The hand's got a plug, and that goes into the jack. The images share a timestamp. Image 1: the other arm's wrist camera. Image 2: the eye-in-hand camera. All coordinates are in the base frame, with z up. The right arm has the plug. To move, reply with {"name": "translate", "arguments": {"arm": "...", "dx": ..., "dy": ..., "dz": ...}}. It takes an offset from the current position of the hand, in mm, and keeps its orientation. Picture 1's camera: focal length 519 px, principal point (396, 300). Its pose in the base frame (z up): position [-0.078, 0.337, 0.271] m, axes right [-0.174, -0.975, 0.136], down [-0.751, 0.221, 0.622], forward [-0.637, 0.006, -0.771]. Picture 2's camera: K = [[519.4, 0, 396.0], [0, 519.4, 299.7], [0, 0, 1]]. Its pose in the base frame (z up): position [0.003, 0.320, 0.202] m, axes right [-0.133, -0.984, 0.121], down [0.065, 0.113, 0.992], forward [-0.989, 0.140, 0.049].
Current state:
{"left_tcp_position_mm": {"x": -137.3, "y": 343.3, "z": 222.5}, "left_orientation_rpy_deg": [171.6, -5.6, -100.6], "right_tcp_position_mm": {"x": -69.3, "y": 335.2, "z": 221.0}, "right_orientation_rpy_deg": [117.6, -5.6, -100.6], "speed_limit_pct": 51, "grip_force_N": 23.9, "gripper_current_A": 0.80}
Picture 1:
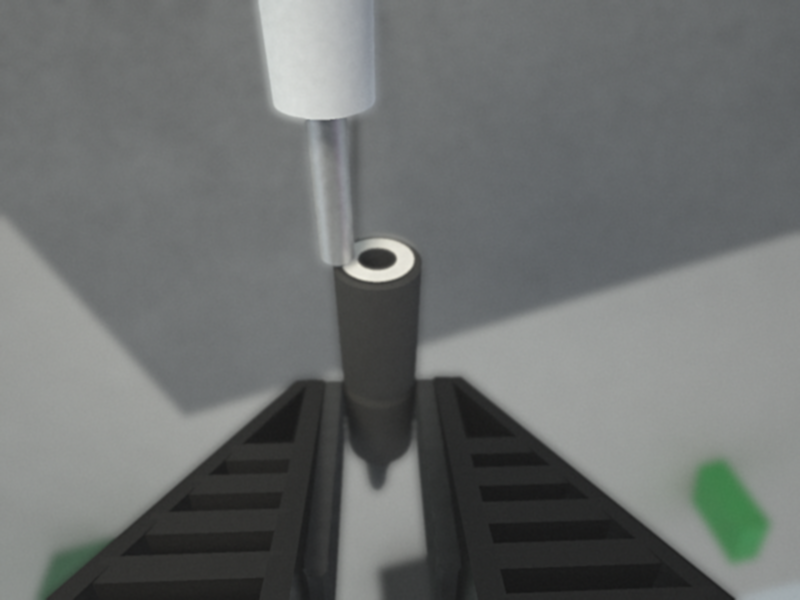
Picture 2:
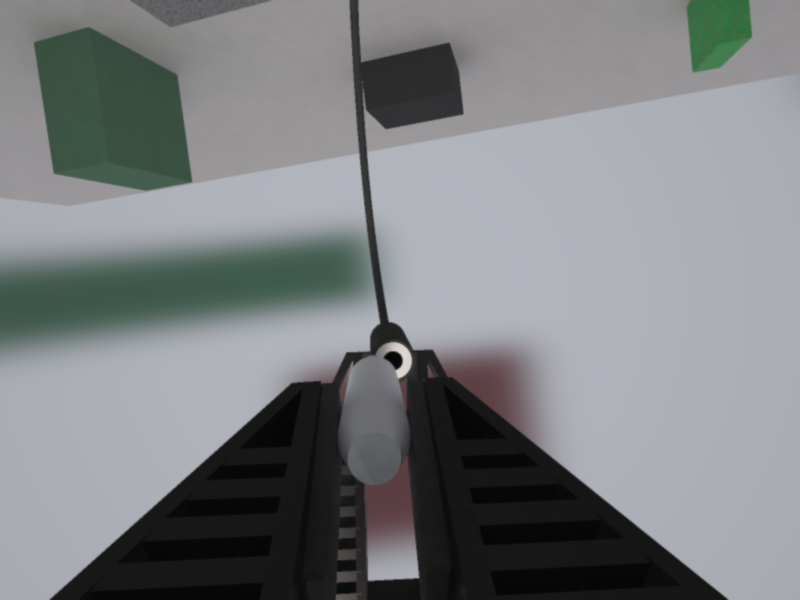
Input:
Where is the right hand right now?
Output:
{"x": -69.3, "y": 335.2, "z": 221.0}
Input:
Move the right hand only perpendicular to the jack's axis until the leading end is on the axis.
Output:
{"name": "translate", "arguments": {"arm": "right", "dx": -0.8, "dy": -4.5, "dz": 0.1}}
